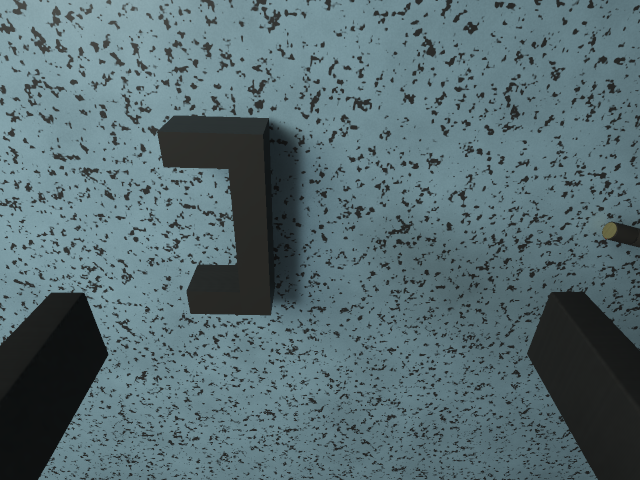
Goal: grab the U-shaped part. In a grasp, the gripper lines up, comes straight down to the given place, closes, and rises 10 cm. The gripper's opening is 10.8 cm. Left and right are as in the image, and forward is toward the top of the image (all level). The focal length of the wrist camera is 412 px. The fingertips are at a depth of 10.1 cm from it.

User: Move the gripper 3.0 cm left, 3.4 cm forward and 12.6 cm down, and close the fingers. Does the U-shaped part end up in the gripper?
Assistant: No

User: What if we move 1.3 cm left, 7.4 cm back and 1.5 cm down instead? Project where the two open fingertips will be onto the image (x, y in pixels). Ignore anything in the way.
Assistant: (137, 443) and (427, 442)

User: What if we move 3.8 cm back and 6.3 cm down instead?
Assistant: (190, 286) and (445, 285)

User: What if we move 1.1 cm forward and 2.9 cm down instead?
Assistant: (131, 224) and (503, 224)

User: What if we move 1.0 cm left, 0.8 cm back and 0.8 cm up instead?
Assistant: (48, 374) and (502, 373)

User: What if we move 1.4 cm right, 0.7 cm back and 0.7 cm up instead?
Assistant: (150, 366) and (599, 365)

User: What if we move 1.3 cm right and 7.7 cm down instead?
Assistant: (214, 190) and (483, 190)
